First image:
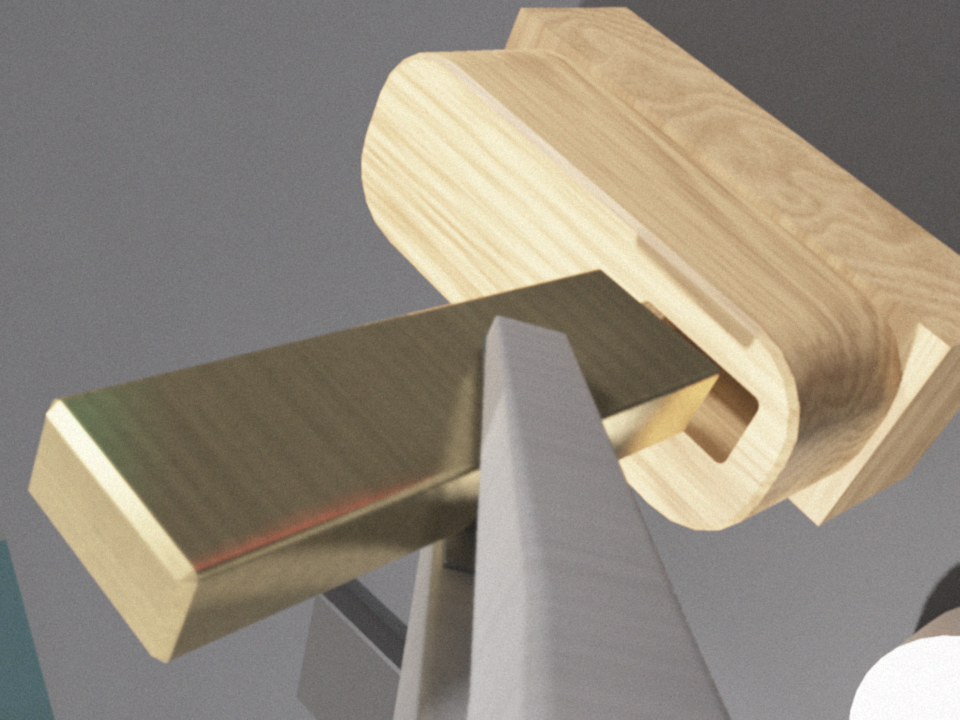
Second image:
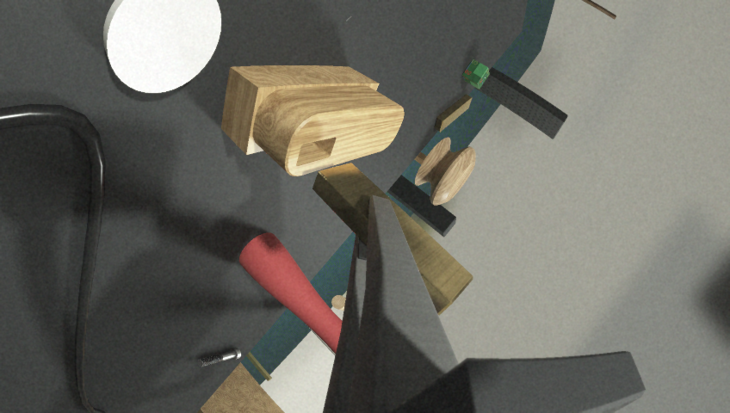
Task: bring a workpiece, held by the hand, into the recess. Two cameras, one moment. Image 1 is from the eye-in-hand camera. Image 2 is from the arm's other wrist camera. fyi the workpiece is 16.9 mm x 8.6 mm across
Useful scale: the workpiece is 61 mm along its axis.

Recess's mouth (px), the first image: [682, 381]
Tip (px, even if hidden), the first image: [642, 348]
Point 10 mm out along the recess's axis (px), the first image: [622, 402]
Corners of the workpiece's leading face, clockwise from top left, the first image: [603, 274], [716, 370], [682, 423], [575, 328]
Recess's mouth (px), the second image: [316, 151]
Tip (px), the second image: [331, 174]
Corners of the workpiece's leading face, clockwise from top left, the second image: [318, 171], [348, 163], [342, 177], [312, 186]
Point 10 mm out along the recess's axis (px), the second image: [335, 166]
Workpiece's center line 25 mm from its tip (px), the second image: [377, 220]
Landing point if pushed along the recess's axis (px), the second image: [316, 162]
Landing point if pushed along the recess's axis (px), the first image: [692, 332]
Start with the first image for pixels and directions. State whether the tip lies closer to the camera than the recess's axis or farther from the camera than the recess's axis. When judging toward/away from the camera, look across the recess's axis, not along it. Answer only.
Closer
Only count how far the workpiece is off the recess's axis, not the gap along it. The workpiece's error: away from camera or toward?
Toward the camera.
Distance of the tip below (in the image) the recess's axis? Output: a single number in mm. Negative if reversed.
-4
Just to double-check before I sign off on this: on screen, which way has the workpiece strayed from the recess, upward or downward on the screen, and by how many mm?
Upward, 4 mm
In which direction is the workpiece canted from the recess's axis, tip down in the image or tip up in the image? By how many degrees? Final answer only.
1° up
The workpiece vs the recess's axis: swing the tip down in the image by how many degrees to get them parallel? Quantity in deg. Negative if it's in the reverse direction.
1
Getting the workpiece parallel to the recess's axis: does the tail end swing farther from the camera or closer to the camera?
Farther
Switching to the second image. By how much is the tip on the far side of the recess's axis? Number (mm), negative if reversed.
5
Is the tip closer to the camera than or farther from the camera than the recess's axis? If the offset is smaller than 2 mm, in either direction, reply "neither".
Farther
